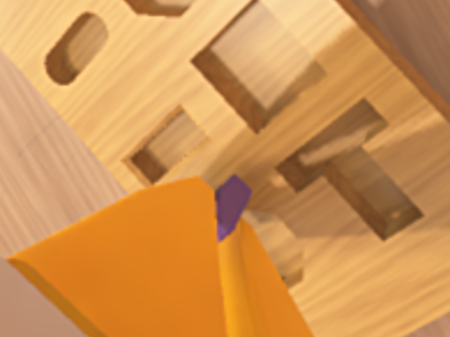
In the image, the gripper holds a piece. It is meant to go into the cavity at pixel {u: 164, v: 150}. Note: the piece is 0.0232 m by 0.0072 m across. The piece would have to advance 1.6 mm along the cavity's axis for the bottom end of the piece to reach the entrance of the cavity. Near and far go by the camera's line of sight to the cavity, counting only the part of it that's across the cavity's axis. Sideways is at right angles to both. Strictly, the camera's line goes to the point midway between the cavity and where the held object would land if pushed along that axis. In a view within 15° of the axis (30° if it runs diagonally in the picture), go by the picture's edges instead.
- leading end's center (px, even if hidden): (219, 202)
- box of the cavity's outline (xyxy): [126, 110, 206, 188]
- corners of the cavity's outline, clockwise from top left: (126, 161), (180, 110), (206, 139), (150, 188)
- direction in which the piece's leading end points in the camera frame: [0.31, -0.34, 0.89]
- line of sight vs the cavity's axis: 37 degrees
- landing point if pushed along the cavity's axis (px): (221, 199)
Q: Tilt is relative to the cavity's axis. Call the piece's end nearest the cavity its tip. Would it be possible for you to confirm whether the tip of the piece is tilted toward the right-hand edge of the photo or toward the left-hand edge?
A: It is tilted toward the left-hand edge.
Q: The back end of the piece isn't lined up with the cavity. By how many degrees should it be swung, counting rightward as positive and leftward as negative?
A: -5°
